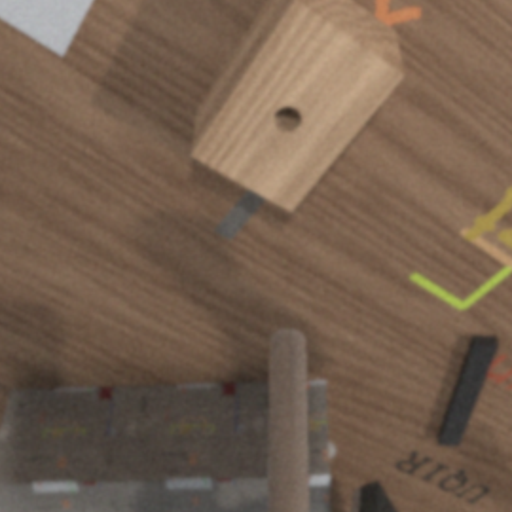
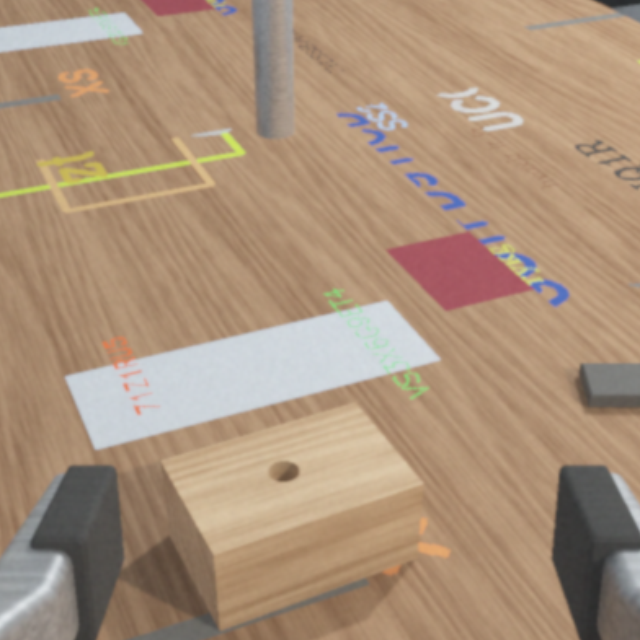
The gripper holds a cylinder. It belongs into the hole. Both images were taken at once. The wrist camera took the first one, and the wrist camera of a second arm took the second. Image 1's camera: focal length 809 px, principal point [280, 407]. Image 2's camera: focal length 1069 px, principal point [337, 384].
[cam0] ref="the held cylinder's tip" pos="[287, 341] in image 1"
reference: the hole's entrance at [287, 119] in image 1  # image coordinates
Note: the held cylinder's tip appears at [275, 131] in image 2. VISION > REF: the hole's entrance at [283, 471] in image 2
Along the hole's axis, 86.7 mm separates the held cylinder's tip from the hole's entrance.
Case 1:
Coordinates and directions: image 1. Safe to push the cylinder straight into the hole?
Yes. It's lined up and straight, so slide it straight in.
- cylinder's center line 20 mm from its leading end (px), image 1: [287, 414]
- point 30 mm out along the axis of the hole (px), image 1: [287, 182]
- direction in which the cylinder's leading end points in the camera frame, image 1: [0.00, -0.77, 0.64]
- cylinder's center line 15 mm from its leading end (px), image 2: [273, 54]
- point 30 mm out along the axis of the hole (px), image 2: [281, 370]
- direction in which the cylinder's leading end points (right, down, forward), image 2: [-0.01, 0.80, 0.60]
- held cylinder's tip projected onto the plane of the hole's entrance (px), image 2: [283, 471]
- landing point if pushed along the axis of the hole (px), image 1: [287, 119]

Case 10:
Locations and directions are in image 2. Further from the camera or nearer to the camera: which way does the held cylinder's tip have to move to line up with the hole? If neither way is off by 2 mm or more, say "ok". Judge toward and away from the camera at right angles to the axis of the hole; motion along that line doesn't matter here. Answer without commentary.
ok
